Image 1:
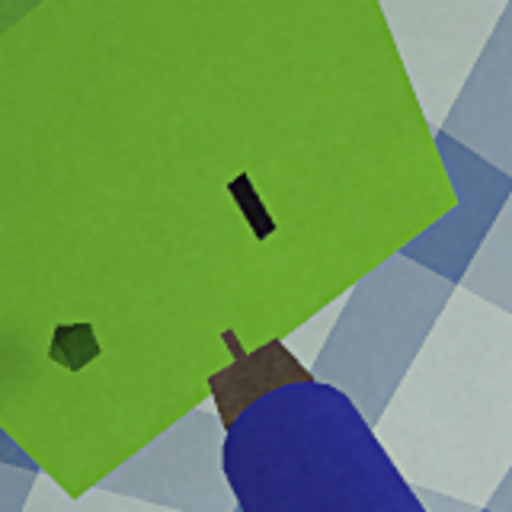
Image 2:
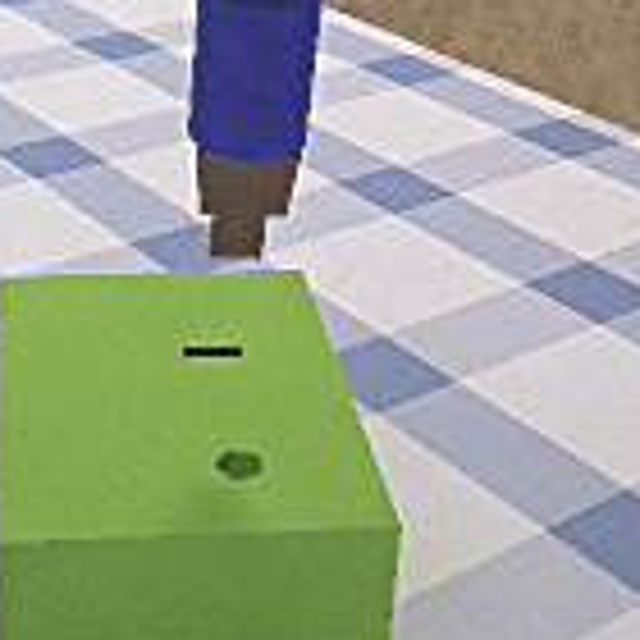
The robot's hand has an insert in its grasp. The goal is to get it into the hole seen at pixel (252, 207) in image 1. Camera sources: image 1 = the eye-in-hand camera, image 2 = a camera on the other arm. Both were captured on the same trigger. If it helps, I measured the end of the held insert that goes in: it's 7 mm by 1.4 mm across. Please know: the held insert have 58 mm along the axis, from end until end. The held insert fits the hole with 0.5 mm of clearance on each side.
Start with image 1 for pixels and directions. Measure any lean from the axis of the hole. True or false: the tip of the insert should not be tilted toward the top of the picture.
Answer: True
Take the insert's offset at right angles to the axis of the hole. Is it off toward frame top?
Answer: No
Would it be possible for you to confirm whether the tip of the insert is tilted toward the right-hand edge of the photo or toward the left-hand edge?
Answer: It is tilted toward the right-hand edge.
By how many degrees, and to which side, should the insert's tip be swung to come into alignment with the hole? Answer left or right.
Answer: 5 degrees, left
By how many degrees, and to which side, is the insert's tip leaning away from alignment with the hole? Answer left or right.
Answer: 5 degrees, right
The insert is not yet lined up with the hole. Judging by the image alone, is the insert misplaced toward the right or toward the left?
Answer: Toward the left
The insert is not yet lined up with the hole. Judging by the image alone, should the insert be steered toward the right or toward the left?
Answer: Toward the right
